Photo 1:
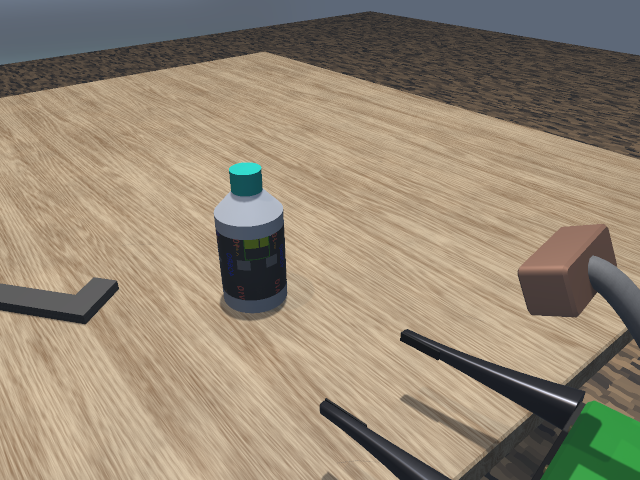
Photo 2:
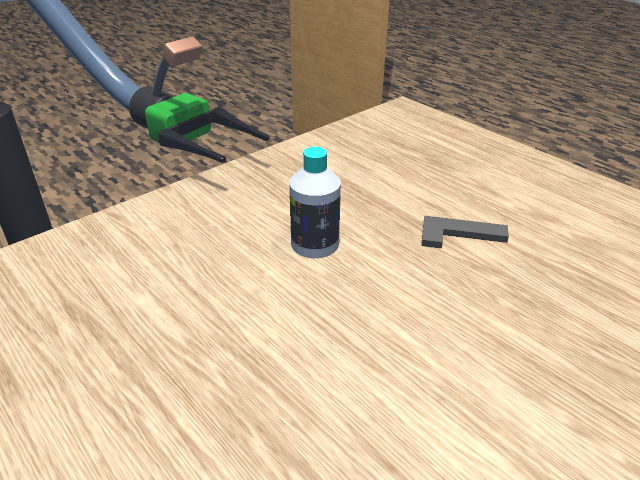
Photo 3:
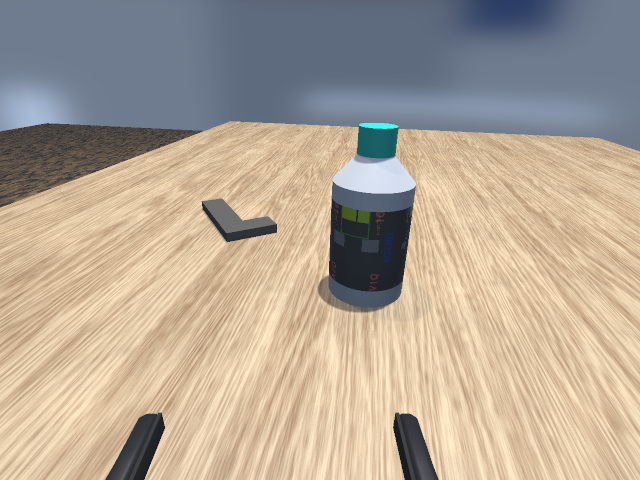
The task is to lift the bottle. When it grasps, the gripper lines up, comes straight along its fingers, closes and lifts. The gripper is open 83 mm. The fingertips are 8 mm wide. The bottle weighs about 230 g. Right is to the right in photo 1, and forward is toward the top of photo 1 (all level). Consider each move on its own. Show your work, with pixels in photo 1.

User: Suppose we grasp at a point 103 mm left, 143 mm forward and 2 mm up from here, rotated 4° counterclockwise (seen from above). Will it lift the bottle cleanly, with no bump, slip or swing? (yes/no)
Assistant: Open fingertips: [206, 275] and [271, 235]
Their height above the table: 57 mm
Way in: a finger hits the bottle at [284, 243].
Answer: no

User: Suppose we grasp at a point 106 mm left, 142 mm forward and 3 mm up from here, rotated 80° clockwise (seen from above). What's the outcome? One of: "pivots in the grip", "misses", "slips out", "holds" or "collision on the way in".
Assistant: Open fingertips: [202, 242] and [274, 266]
Their height above the table: 58 mm
Way in: clear.
The fingers overlap it by 9 mm from their tips.
They meet a corner or a slope.
That's too steep for friction to hold.
Answer: slips out

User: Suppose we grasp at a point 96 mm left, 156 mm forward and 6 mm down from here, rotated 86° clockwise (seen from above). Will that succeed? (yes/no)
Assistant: Open fingertips: [220, 240] and [284, 269]
Their height above the table: 49 mm
Way in: clear.
The fingers overlap it by 27 mm from their tips.
Width at the pads: 61 mm
Once gripped, the pads press on it about 5° from head-on.
Weight: about 230 g
Center of mass: [251, 246]
The pads can hold that.
Answer: yes

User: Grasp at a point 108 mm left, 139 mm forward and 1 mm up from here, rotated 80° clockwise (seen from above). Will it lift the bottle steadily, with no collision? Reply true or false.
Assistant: Open fingertips: [199, 245] and [272, 270]
Their height above the table: 56 mm
Way in: clear.
The fingers overlap it by 6 mm from their tips.
They only catch its edge, so the first finger pushes it aside.
Answer: false
